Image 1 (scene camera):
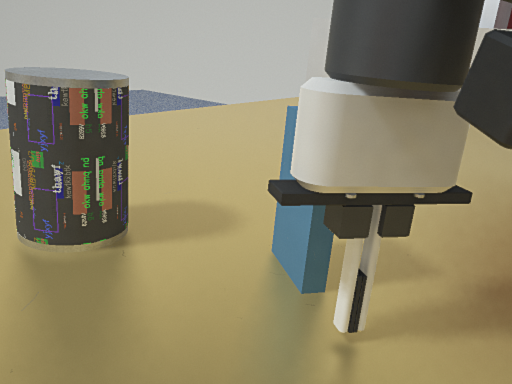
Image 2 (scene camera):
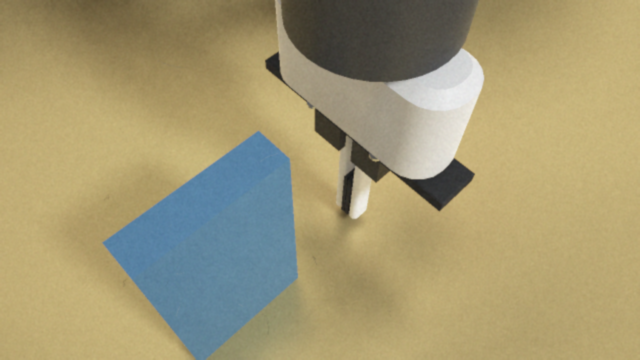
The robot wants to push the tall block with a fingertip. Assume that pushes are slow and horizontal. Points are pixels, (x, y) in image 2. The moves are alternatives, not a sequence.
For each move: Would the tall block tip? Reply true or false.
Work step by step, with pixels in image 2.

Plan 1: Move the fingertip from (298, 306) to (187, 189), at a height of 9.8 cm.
Center of mass: (225, 264)
The push is 9.8 cm up, and the edge of the base is 0.8 cm past the center of mass.
Tipping takes table friction over about 0.1, and most tables have more.
Answer: true

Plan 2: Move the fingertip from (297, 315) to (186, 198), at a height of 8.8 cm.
Center of mass: (225, 264)
The push is 8.8 cm up, and the edge of the base is 0.8 cm past the center of mass.
Tipping takes table friction over about 0.1, and most tables have more.
Answer: true
